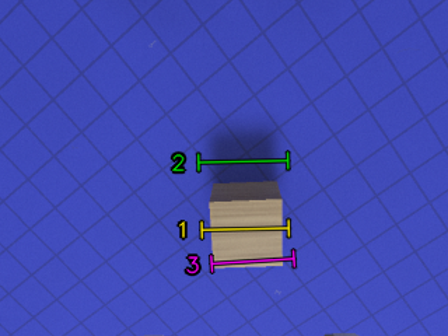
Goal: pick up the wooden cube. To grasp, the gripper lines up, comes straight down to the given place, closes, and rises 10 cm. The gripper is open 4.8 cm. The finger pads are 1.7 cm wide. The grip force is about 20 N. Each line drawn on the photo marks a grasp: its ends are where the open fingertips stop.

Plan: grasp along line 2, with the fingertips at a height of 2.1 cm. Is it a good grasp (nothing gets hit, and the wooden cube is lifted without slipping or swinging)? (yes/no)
no
